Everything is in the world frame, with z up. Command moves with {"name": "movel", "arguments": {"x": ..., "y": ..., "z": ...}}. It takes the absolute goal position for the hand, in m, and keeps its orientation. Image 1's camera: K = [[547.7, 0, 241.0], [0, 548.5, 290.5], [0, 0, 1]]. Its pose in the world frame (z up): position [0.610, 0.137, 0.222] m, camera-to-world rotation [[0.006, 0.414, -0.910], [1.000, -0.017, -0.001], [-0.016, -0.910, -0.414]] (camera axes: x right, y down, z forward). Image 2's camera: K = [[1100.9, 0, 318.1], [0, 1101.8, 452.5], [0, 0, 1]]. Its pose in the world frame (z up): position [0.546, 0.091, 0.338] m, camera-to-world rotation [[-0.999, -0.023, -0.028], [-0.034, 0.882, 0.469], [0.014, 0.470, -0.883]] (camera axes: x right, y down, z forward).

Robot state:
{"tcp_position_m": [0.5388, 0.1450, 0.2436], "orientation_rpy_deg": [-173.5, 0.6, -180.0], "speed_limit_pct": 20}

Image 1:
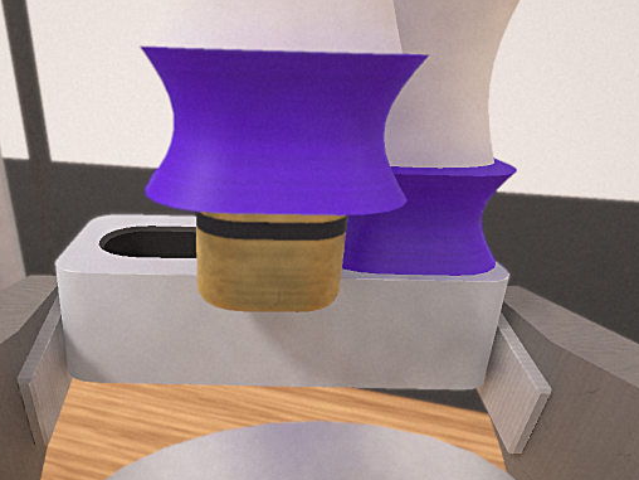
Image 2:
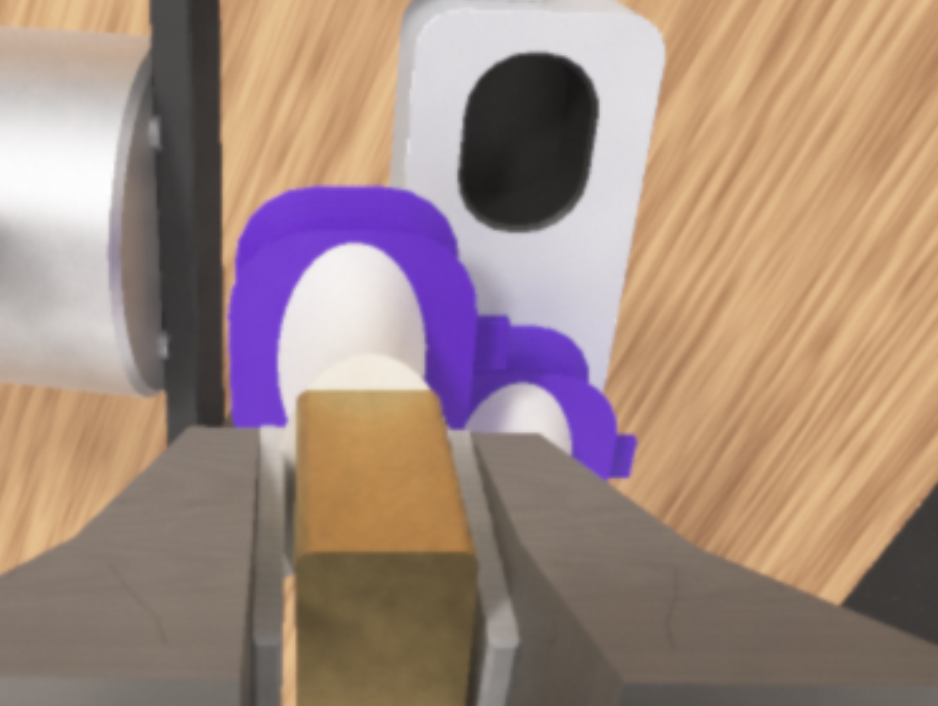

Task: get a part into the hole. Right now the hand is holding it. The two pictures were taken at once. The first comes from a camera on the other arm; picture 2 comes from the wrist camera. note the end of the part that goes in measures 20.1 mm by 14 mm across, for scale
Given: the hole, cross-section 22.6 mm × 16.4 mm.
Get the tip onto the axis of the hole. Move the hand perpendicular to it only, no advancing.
{"name": "movel", "arguments": {"x": 0.5146, "y": 0.1278, "z": 0.2441}}
